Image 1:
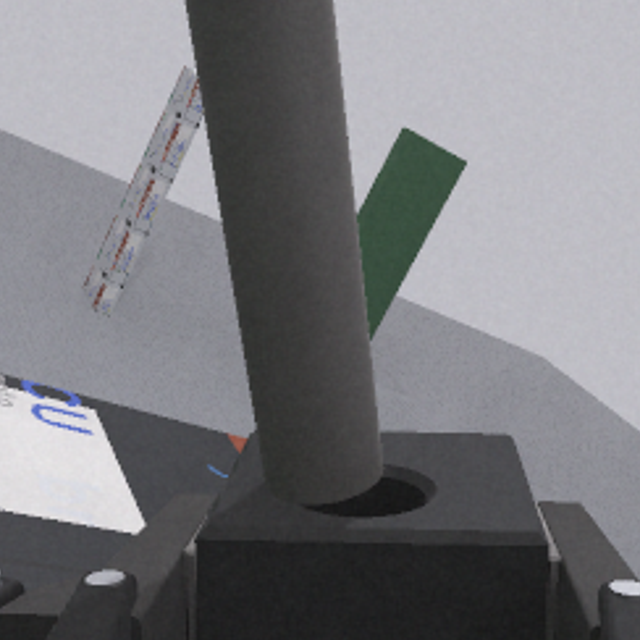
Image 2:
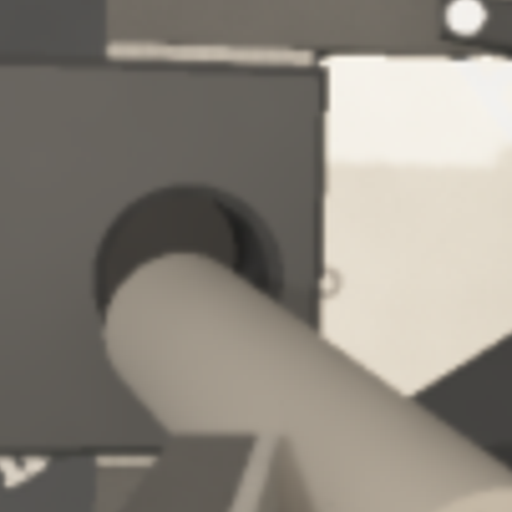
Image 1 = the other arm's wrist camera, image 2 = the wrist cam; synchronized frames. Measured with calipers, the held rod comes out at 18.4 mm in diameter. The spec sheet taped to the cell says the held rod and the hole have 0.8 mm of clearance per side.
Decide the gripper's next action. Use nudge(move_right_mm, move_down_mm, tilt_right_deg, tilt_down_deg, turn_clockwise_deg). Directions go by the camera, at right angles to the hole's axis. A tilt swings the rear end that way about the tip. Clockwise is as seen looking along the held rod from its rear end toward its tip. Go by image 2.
nudge(1.3, -5.9, -9, -6, 0)
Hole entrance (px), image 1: (362, 488)
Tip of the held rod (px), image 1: (324, 473)
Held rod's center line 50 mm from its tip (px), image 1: (280, 147)
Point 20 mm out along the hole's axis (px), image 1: (363, 362)
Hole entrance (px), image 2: (189, 278)
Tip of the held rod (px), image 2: (180, 327)
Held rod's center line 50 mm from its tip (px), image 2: (304, 439)
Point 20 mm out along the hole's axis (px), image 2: (205, 294)
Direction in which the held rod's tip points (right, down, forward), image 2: [-0.40, -0.15, 0.90]
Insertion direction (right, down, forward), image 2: [-0.25, -0.05, 0.97]
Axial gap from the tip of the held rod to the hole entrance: 1.9 mm
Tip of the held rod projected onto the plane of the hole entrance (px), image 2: (179, 326)
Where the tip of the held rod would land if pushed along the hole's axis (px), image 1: (324, 484)
